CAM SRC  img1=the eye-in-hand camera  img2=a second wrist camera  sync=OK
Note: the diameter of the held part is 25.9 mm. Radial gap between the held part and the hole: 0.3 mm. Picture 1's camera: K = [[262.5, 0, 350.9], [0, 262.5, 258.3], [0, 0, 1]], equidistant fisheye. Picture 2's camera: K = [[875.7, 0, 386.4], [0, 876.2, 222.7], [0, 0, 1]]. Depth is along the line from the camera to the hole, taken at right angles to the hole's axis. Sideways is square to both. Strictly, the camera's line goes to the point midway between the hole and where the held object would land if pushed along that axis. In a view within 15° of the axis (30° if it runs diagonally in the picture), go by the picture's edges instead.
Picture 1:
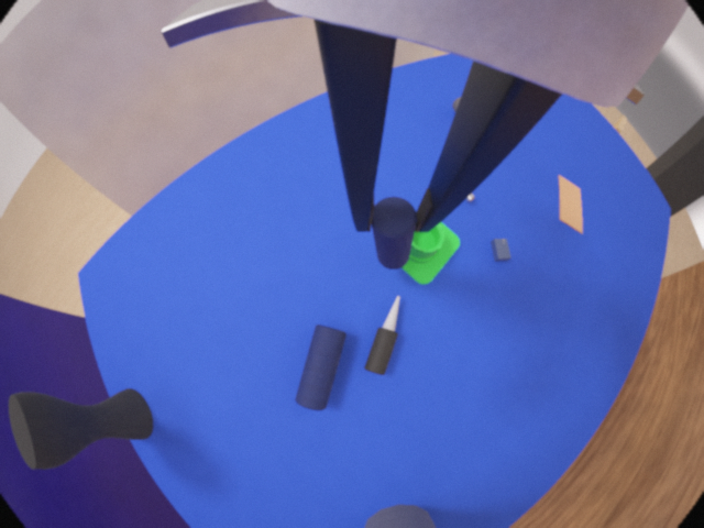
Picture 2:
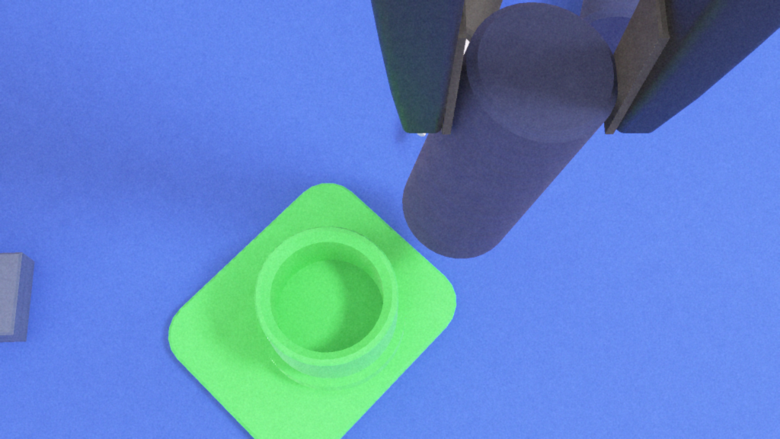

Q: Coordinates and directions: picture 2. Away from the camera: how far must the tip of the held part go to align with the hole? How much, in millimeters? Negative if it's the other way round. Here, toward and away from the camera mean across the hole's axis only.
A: -20.1

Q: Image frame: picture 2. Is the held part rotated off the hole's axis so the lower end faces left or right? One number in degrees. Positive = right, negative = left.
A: -8

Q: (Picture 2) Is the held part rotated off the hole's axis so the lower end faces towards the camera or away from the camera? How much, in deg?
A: 0°
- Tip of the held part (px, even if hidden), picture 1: (393, 254)
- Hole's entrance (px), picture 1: (426, 233)
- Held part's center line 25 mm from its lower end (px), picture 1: (393, 242)
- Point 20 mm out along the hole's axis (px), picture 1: (432, 223)
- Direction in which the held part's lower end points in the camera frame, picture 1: [0.15, 0.31, 0.94]
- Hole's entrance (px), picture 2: (326, 293)
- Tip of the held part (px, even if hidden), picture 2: (455, 207)
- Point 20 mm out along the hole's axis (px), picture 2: (320, 269)
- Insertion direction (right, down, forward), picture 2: [0.00, 0.33, 0.94]
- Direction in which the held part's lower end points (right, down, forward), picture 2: [-0.15, 0.33, 0.93]
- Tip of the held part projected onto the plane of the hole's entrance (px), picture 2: (454, 213)
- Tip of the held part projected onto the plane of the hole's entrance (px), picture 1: (392, 256)
